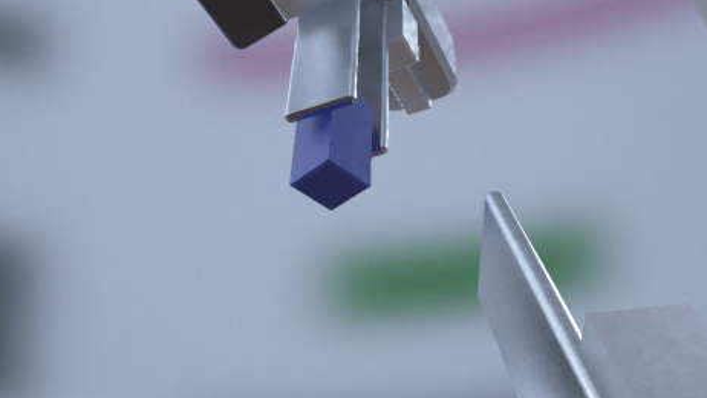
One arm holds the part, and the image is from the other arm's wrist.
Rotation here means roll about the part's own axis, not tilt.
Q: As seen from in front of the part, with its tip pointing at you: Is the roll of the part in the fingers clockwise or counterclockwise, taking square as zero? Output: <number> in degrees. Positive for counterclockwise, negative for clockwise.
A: +21
